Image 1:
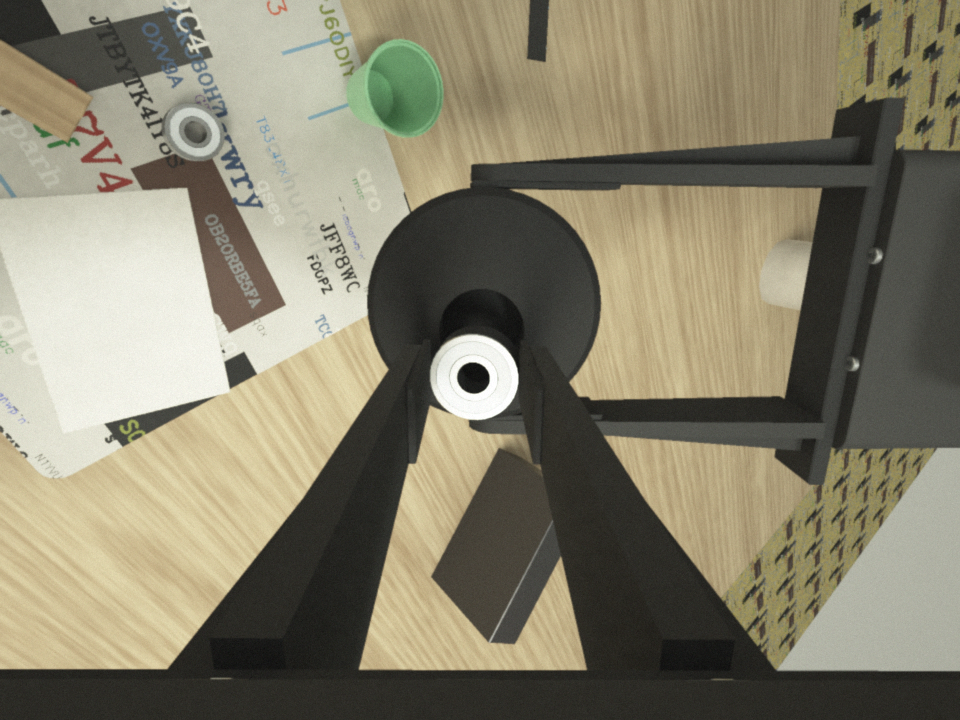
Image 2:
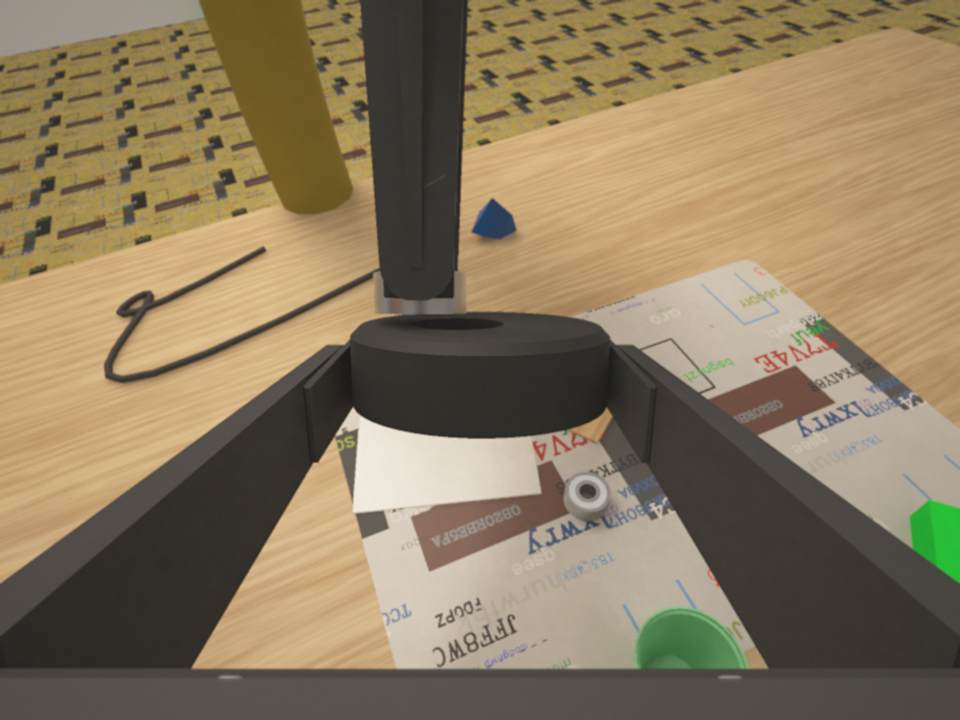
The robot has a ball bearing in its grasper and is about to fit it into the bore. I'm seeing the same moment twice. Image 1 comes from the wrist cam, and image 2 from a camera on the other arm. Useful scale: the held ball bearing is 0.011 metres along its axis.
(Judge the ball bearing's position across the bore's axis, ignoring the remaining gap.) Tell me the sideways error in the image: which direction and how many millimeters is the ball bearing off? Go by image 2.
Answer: Left, 10.2 mm
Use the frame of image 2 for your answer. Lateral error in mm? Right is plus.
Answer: -10.2 mm
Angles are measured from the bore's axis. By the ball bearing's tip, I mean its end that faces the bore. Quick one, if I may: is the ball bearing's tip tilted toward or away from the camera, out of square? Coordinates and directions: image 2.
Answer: Toward
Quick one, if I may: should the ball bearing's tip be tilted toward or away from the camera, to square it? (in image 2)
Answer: Away
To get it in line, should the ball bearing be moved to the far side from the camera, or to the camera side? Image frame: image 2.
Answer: To the camera side, 1.6 mm.
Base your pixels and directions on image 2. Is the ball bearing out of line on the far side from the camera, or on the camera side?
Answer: On the far side from the camera, 1.6 mm.
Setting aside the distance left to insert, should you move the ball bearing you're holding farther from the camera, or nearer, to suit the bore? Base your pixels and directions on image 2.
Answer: Nearer
